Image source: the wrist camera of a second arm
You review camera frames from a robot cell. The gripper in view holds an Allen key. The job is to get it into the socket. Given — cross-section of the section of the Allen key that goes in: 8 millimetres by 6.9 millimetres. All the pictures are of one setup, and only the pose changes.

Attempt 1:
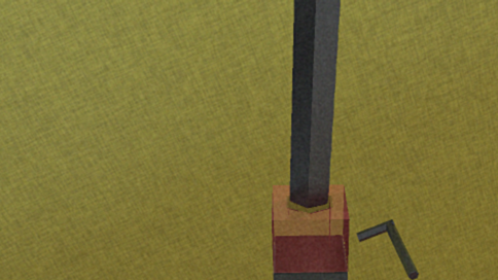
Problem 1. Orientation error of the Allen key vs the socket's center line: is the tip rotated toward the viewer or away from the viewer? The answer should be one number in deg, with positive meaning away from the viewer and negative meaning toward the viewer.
7.0

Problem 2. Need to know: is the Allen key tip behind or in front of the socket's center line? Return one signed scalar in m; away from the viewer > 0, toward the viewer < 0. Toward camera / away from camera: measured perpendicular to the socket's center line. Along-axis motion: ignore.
0.000

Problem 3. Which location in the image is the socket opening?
(309, 201)

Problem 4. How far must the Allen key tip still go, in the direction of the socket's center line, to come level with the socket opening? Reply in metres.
0.001 m

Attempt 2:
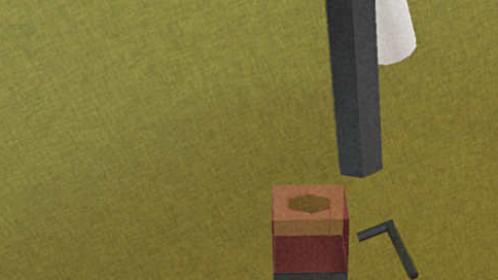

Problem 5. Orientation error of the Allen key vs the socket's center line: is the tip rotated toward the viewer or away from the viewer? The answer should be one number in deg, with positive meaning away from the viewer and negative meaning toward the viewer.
5.3

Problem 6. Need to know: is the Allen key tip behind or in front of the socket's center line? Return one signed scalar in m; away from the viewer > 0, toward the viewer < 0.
-0.009

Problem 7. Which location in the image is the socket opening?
(309, 201)

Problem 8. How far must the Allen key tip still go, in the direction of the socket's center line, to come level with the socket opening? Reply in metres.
0.010 m

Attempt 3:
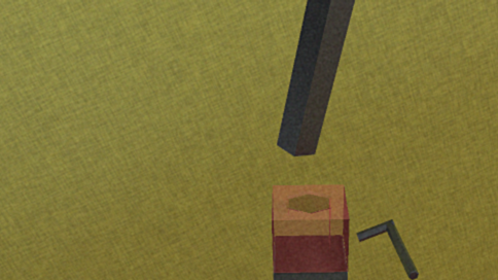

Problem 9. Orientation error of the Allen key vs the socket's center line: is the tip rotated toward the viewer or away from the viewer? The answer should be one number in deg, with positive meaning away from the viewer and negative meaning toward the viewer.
16.0

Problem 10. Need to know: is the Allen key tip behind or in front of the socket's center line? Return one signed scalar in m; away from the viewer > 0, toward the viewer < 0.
0.001

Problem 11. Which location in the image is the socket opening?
(309, 201)

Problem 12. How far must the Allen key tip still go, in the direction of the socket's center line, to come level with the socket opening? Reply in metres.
0.010 m

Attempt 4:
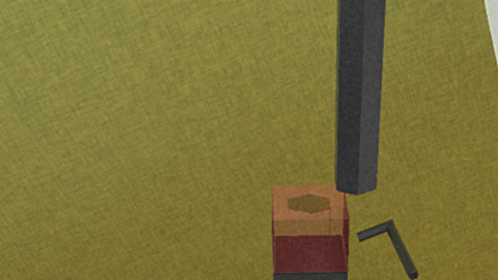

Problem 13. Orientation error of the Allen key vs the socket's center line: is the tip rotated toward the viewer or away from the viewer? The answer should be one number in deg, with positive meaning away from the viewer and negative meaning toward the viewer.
0.0

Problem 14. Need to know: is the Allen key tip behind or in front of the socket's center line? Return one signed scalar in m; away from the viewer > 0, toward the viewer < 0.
-0.004

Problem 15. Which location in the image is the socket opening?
(309, 201)

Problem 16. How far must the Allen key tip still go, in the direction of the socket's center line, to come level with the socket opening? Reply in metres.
0.005 m
